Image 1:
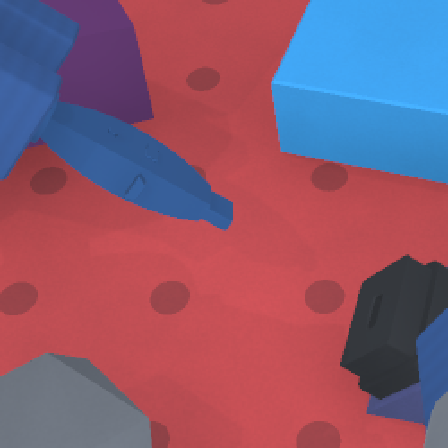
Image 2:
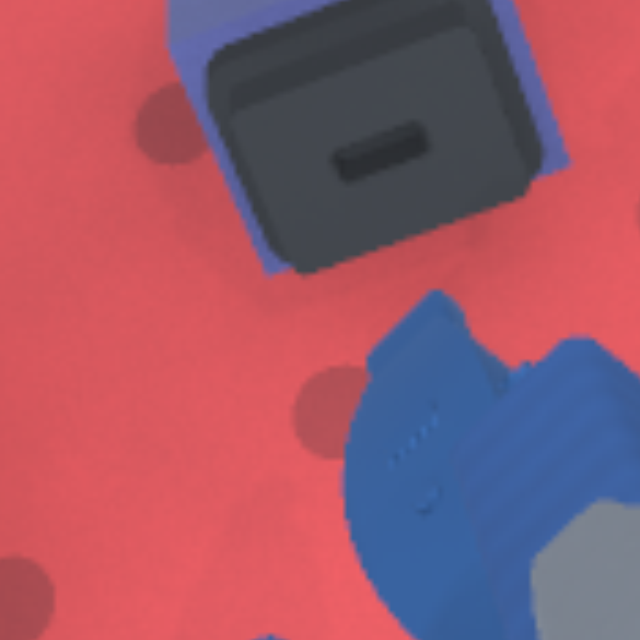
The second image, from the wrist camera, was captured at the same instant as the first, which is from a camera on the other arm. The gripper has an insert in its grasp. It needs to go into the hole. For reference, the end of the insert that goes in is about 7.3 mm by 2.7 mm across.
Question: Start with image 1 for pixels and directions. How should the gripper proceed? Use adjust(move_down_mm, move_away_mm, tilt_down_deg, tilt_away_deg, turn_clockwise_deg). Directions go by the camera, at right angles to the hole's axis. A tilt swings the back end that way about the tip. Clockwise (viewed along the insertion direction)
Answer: adjust(1.3, 1.9, -2, 2, 27)
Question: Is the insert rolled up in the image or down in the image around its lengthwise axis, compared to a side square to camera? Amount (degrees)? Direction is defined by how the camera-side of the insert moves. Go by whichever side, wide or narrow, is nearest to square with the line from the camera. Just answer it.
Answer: Down, 28°
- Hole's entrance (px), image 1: x=374, y=310
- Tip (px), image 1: x=228, y=216
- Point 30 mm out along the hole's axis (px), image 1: x=247, y=235
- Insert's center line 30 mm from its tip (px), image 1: x=81, y=136
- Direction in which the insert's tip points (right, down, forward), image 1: [0.81, 0.46, 0.37]
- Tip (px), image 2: x=412, y=333
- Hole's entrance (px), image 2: x=381, y=154
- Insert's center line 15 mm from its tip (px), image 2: x=446, y=441
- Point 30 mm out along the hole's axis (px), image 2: x=415, y=324
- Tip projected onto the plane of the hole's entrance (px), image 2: x=372, y=130
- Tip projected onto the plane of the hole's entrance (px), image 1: x=381, y=306
